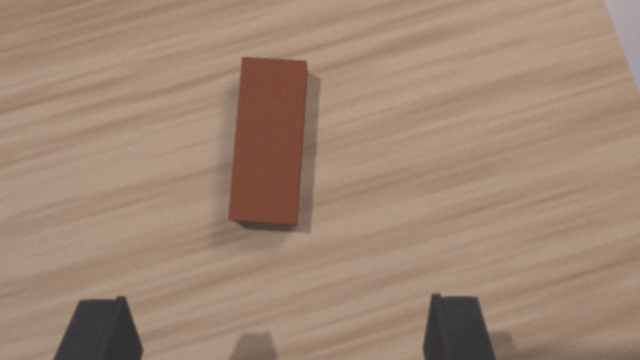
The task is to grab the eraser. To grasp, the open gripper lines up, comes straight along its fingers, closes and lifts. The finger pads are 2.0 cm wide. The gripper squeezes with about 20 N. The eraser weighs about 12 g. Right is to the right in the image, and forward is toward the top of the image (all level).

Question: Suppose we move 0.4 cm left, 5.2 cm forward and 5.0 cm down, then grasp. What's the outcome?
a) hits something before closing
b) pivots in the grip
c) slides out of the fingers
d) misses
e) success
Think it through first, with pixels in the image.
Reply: Open fingertips: (182, 147) and (383, 145)
Their height above the table: 1.1 cm
Way in: clear.
The fingers overlap it by 1.2 cm from their tips.
Width at the pads: 2.2 cm
Once gripped, the pads press on it head-on.
Weight: about 12 g
Center of mass: (269, 142)
The pads can hold that.
Answer: e
